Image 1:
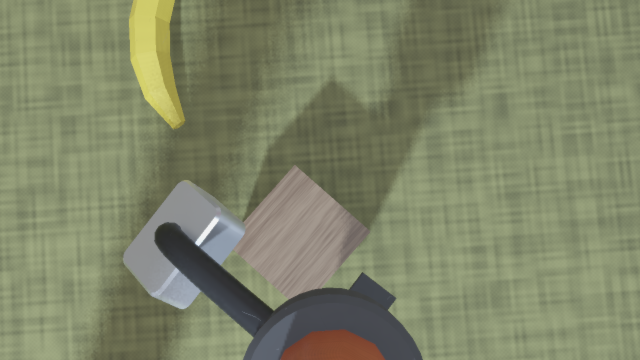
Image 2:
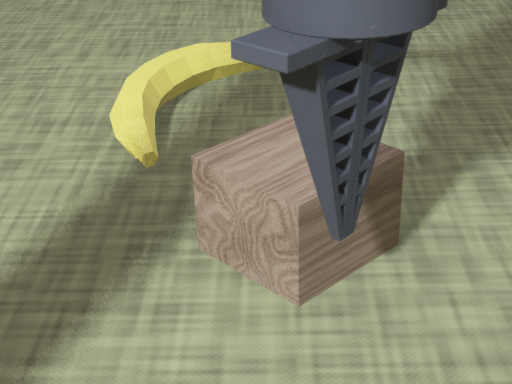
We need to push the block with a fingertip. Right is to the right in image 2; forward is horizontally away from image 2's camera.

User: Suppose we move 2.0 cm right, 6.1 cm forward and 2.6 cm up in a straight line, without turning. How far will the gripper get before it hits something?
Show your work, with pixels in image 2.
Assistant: Path of the gripper's tip: (342, 235) to (376, 104)
Height above the table: 4.3 cm to 6.9 cm
Nothing is in the way.
Answer: All the way
